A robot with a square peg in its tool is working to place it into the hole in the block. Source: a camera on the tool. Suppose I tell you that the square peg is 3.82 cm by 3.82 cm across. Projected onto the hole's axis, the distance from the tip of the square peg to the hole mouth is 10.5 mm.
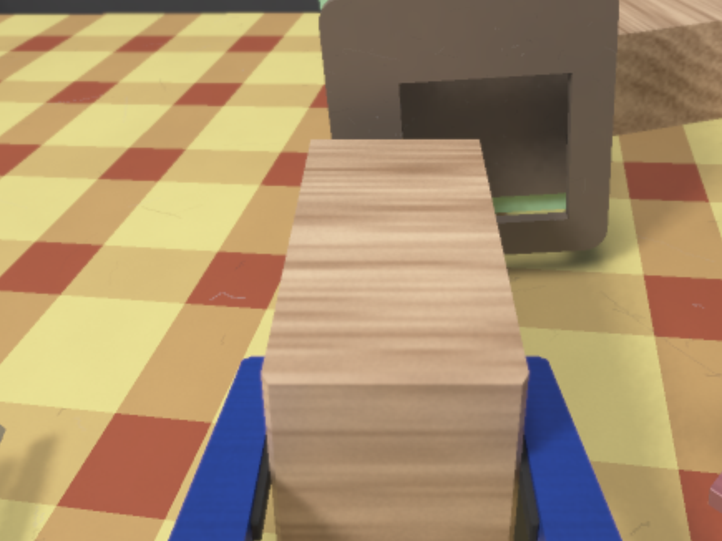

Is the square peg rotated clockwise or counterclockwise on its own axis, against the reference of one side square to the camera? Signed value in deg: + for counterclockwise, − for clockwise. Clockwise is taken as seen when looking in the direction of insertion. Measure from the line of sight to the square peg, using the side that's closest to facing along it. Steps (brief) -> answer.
Across its tip, its midline runs from (319, 208) to (471, 208)
Square to the camera, that would run from (319, 208) to (471, 208)
So it's rolled about 0°
Final answer: 0
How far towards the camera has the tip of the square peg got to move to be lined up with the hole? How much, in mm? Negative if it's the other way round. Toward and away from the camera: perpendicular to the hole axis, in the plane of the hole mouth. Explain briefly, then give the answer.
Tip at (395, 208), hole at (486, 154)
Gap along the axis ≈ 10.5 mm
Pushed straight in, it lands at (395, 185)
Its miss has a component of 21.8 px farther from the camera
Scale that way ≈ 3.5 px/mm
Offset = 21.8 / 3.5 = 6.2 mm
Final answer: 6.2
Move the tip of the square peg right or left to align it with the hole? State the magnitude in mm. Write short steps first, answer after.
Tip at (395, 208), hole at (486, 154)
Gap along the axis ≈ 10.5 mm
Pushed straight in, it lands at (395, 185)
Its miss has a component of 94.6 px left
Scale that way ≈ 4.03 px/mm
Offset = 94.6 / 4.03 = 23.5 mm
Final answer: right, 23.5 mm
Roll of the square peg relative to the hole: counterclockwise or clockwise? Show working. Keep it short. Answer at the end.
Across its tip, its midline runs from (319, 208) to (471, 208)
Matched to the hole, that would run from (319, 212) to (471, 204)
So it's rolled about 4° clockwise
Final answer: clockwise
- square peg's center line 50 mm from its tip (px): (395, 363)
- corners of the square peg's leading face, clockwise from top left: (315, 141), (474, 141), (468, 270), (321, 270)
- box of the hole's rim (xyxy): [398, 72, 572, 228]
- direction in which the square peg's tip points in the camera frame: [0.00, -0.40, 0.92]
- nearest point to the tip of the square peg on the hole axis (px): (491, 176)
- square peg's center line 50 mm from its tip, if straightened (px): (395, 363)
